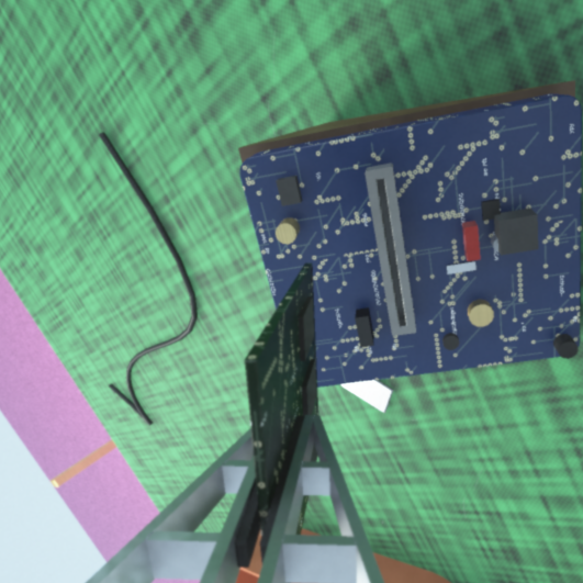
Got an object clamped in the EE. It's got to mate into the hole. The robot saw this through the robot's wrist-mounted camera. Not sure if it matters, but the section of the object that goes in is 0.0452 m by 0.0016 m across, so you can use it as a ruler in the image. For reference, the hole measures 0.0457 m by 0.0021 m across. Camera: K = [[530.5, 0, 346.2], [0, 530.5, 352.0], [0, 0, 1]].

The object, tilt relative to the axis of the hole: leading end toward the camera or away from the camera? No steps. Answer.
away
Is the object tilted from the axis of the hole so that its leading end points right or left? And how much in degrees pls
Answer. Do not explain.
0.0°
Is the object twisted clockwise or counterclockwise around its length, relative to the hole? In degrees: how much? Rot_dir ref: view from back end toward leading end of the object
clockwise, 9.4°
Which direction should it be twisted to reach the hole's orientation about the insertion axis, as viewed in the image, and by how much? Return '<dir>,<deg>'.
counterclockwise,9.4
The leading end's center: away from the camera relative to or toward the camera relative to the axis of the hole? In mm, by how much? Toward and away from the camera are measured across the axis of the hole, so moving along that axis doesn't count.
away, 13 mm
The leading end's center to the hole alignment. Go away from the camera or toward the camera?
toward
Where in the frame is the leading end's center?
(313, 357)
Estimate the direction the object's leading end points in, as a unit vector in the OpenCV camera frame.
[0.06, -0.37, 0.93]
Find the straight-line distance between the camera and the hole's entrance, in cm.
16.2 cm
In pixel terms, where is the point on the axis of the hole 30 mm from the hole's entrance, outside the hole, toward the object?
(392, 293)
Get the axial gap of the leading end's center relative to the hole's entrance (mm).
45 mm
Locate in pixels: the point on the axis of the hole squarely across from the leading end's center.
(392, 317)
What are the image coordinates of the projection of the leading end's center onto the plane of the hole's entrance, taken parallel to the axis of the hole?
(331, 290)
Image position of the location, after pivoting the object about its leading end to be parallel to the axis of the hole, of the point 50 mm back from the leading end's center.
(270, 511)
